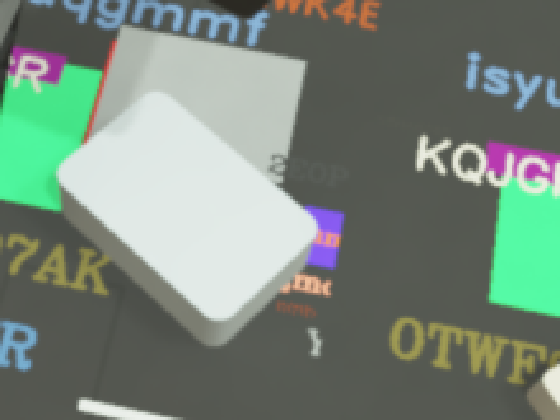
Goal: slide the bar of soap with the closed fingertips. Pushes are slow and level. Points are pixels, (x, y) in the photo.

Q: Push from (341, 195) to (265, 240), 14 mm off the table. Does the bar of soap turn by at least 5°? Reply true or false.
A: true
